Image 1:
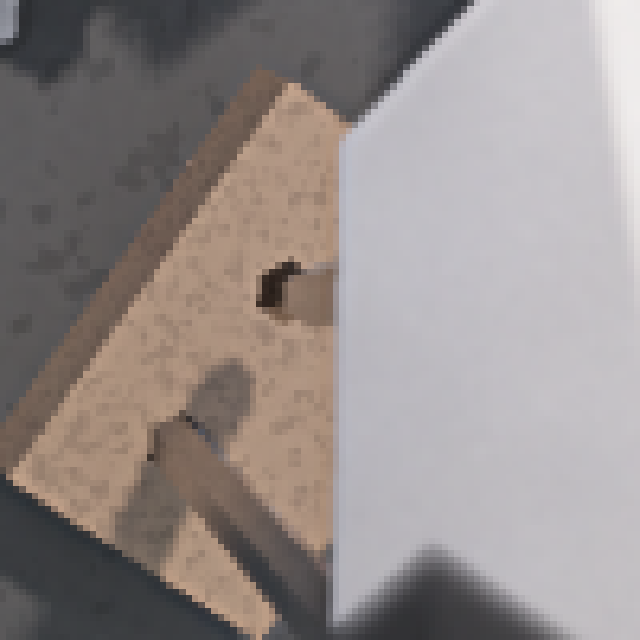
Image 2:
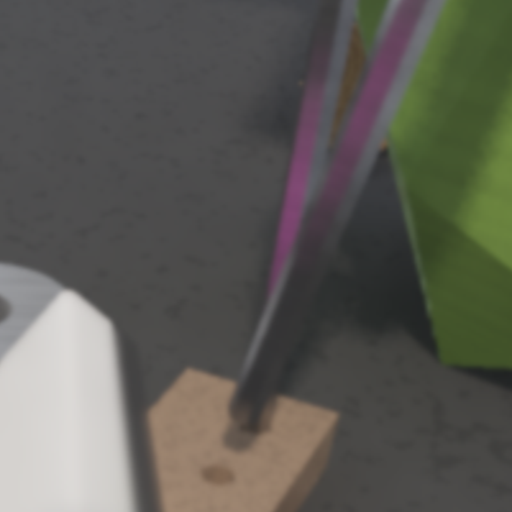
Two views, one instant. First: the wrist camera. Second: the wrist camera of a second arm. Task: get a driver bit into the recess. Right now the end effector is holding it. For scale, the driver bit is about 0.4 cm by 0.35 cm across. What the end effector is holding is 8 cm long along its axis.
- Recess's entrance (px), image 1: x=286, y=293
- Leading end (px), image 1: x=312, y=297
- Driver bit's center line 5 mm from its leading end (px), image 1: x=328, y=294
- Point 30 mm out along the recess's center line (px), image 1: x=435, y=403
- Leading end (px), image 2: x=242, y=415
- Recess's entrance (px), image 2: x=217, y=474
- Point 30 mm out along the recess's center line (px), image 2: x=256, y=243
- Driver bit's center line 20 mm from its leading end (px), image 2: x=299, y=279
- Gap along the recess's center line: 9.9 mm
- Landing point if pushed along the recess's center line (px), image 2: x=230, y=483
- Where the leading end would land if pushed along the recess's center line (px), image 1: x=270, y=266

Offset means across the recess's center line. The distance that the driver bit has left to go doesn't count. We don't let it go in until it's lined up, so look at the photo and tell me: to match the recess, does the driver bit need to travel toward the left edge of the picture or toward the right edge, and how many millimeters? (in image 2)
Toward the left edge, 1.7 mm

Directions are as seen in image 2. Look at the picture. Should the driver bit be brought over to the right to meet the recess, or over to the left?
left

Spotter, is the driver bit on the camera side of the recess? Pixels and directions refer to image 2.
Yes

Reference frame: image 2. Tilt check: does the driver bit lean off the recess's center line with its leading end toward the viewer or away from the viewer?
Away

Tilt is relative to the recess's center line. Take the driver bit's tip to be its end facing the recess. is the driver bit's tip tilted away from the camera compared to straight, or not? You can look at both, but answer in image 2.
yes

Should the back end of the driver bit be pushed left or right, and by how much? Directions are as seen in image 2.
Left, 9°

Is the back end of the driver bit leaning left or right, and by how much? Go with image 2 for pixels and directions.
Right, 9°

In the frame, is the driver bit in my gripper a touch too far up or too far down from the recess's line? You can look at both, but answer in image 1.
up
